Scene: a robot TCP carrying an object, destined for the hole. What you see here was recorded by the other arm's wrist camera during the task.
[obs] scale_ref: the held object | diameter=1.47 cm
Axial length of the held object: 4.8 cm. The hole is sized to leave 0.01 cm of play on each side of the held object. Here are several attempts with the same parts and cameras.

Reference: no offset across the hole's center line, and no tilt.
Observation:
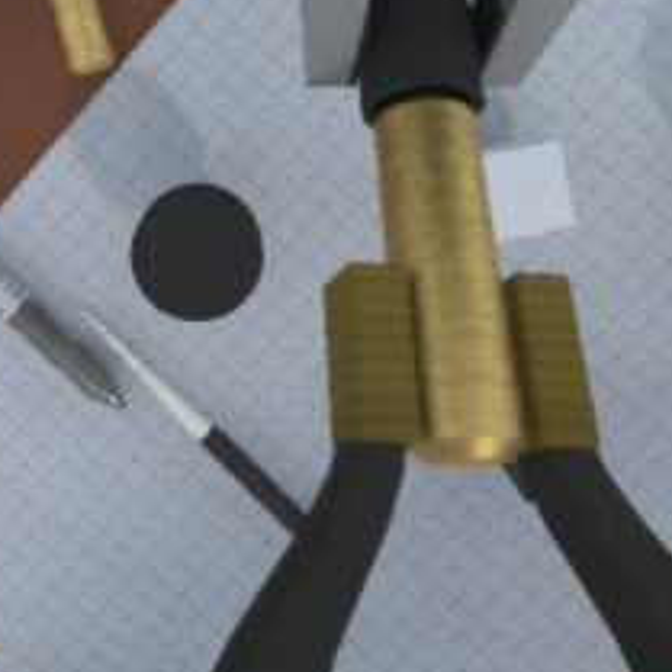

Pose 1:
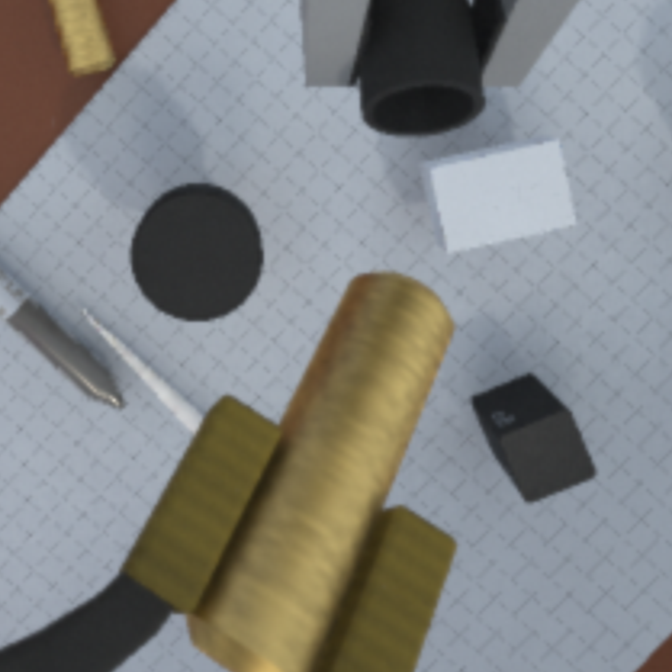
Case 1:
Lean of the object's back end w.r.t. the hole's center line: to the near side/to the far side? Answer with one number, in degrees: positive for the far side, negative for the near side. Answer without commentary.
-17
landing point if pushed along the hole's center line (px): (387, 113)
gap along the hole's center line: 27.7 mm

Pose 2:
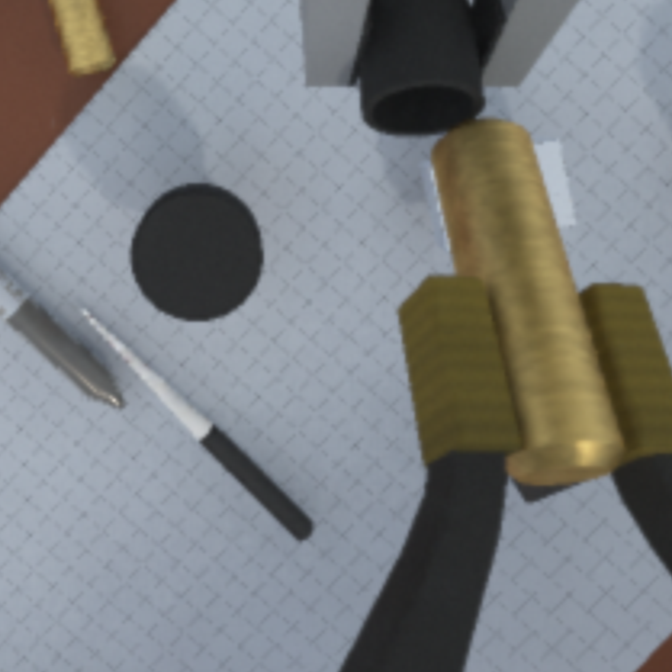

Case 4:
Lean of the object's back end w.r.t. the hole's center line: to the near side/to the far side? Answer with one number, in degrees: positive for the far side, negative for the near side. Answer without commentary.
-7
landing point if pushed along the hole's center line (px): (475, 125)
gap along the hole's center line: 2.2 mm

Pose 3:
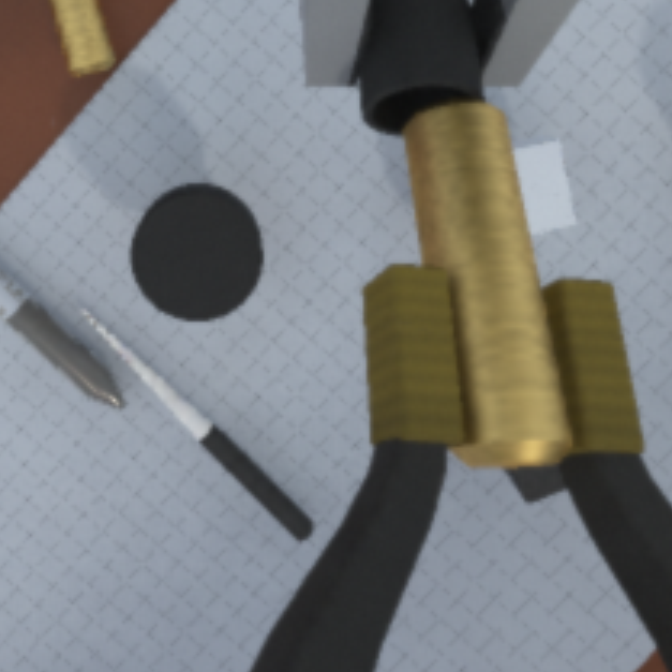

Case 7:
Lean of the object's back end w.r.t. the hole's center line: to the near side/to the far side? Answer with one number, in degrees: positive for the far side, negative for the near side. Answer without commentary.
1
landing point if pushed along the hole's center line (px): (451, 112)
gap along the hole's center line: 0.3 mm

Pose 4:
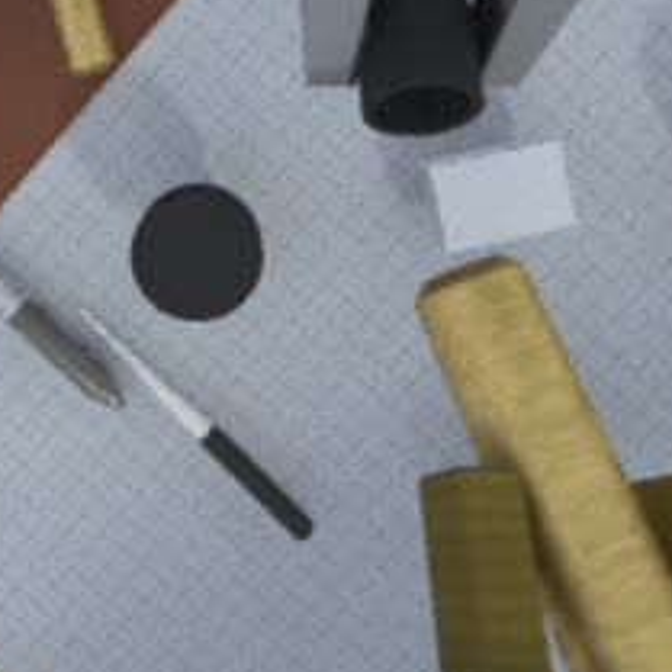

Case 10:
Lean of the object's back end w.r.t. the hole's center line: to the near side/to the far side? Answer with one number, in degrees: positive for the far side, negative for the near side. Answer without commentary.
11
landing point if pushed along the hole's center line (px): (437, 94)
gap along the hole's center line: 25.8 mm

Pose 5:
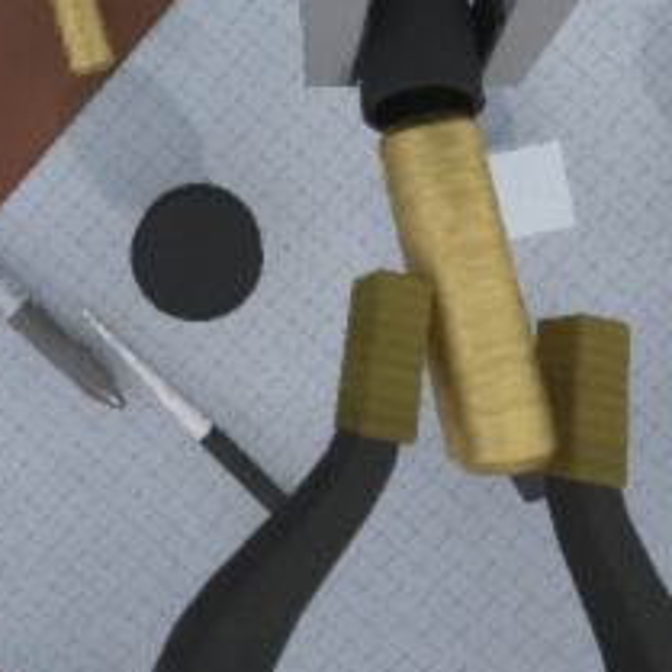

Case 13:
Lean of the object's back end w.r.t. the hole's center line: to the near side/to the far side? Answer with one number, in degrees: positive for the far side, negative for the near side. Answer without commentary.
16
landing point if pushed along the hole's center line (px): (422, 110)
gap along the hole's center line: 1.8 mm

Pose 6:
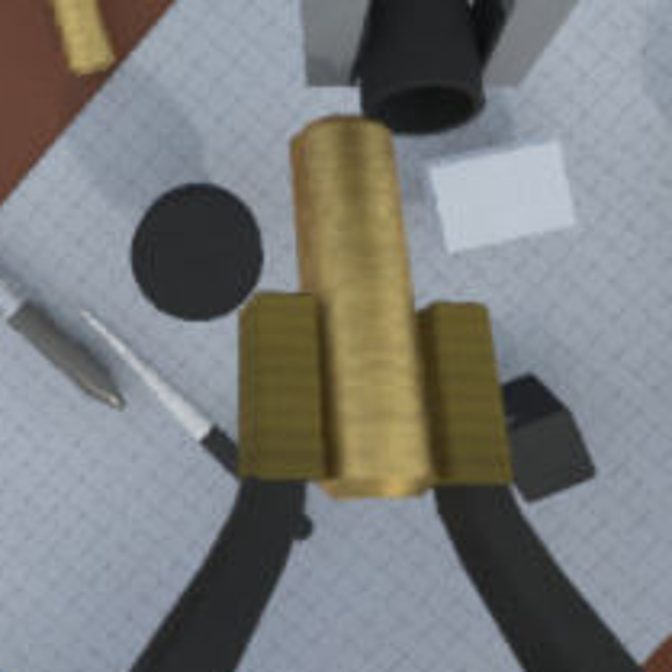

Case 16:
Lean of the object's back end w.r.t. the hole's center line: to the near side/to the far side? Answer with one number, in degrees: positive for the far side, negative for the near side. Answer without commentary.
2
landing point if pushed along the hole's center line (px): (337, 103)
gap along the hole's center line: 4.3 mm

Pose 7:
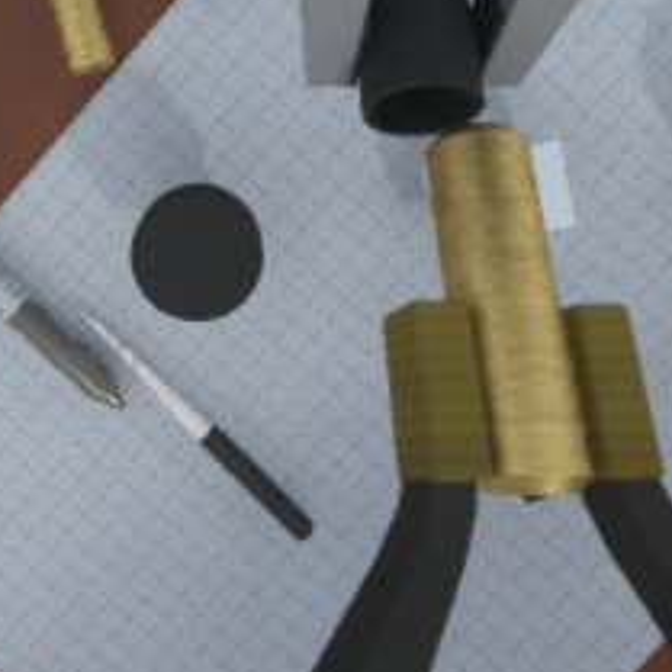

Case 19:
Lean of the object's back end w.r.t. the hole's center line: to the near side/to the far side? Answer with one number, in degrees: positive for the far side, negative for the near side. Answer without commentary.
3
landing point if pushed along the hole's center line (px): (470, 115)
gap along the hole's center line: 3.5 mm
